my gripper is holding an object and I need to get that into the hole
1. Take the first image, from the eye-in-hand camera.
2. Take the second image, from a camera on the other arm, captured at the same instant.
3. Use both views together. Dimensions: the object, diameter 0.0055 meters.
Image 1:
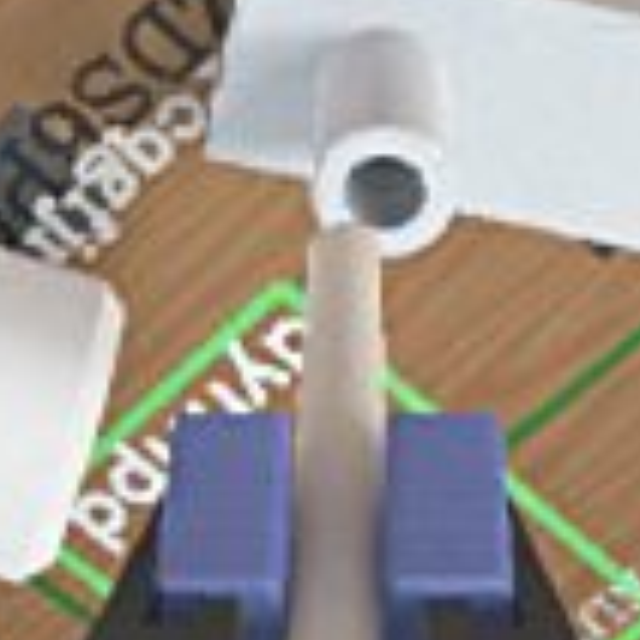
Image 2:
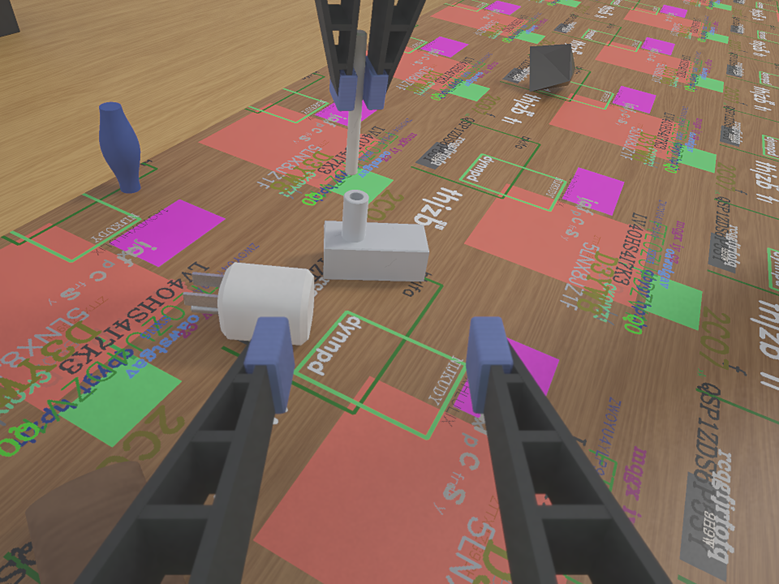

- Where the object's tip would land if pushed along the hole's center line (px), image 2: (349, 195)
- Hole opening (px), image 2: (356, 196)
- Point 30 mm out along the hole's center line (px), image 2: (360, 136)
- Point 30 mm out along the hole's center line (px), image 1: (385, 383)
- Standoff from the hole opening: 11.9 mm
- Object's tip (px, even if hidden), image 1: (345, 250)
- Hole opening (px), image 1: (383, 194)
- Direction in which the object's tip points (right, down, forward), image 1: [0.00, -0.48, 0.88]
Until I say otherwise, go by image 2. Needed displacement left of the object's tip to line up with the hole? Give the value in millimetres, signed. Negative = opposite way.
-3.1
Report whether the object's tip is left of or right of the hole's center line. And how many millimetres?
Left, 3.1 mm
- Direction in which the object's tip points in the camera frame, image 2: [-0.10, 0.73, 0.67]
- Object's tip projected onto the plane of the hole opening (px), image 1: (346, 183)
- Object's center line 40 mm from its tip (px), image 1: (336, 557)
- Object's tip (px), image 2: (351, 173)
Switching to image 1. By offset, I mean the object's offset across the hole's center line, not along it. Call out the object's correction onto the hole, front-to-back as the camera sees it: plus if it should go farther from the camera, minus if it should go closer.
+1.0 mm
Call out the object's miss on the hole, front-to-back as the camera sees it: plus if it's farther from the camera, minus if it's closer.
-1.0 mm
